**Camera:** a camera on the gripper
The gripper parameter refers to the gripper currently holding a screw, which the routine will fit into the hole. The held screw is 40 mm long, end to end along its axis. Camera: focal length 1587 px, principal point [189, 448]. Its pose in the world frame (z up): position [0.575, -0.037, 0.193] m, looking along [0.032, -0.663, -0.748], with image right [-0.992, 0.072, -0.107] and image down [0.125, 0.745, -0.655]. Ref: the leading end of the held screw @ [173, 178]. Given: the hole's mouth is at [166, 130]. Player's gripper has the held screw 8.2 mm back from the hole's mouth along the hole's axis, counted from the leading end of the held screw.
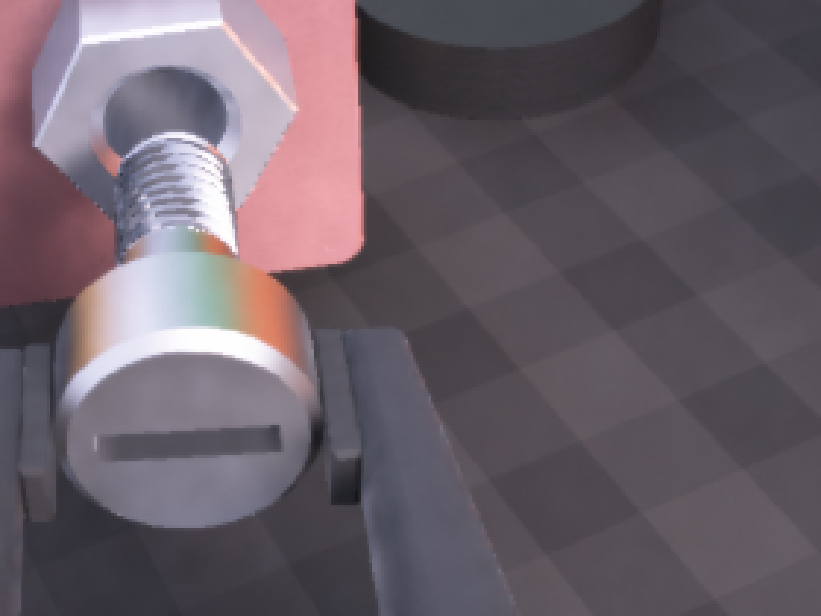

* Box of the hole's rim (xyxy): [103, 77, 228, 179]
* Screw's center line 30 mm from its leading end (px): [184, 369]
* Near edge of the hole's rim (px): [160, 77]
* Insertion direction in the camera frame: [-0.07, -0.74, 0.66]
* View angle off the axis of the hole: 37°
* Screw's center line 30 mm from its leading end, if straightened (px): [195, 391]
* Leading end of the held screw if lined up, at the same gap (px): [171, 179]
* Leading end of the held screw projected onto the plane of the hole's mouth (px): [168, 129]
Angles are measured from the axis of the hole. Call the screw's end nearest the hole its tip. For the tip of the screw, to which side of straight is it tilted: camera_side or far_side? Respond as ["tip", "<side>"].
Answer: ["tip", "far_side"]
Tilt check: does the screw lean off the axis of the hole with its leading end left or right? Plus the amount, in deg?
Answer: Right, 1°
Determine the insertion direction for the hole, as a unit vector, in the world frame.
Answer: [0.00, -1.00, 0.00]
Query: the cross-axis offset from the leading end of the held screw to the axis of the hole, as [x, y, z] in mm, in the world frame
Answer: [0.2, 0.0, 0.0]
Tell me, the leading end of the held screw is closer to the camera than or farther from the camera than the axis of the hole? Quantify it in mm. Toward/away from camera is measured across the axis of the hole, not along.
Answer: 0 mm
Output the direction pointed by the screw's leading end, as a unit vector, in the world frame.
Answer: [-0.02, -1.00, -0.09]
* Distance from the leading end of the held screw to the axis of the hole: 0 mm
